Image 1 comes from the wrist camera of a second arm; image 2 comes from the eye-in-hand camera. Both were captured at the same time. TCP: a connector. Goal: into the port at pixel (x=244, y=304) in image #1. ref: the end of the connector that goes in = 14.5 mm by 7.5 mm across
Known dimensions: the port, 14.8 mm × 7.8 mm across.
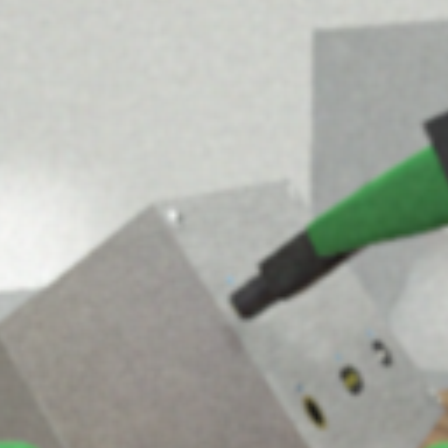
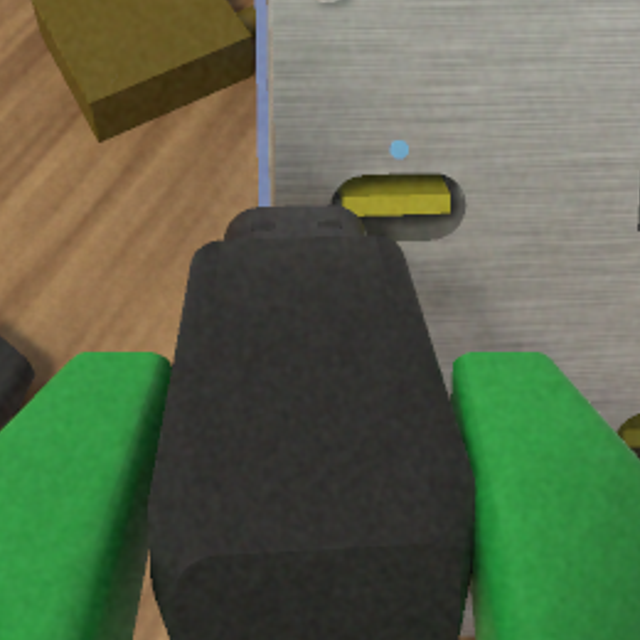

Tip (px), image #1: (245, 304)
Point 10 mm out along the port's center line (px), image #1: (276, 281)
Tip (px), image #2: (295, 239)
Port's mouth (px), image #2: (398, 208)
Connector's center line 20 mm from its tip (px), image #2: (302, 342)
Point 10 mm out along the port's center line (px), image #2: (412, 248)
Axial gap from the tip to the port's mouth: 5.0 mm
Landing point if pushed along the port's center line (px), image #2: (293, 219)
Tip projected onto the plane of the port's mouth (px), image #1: (229, 316)
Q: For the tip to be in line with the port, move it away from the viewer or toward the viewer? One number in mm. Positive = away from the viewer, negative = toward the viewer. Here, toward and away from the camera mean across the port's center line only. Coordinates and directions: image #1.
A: 11.3
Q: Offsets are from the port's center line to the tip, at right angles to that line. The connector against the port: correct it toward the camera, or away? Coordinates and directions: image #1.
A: away
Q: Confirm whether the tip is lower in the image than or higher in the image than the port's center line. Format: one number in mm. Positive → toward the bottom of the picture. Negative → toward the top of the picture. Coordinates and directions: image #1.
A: 0.1
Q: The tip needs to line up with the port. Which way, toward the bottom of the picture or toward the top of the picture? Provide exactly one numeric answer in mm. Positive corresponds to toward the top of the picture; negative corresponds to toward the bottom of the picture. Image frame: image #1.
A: 0.1
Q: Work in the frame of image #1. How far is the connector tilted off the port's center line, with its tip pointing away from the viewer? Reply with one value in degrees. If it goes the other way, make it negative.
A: 0
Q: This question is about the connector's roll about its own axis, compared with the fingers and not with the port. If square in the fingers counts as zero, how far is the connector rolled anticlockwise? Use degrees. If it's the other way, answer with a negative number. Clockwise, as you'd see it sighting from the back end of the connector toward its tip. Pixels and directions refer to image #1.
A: 0
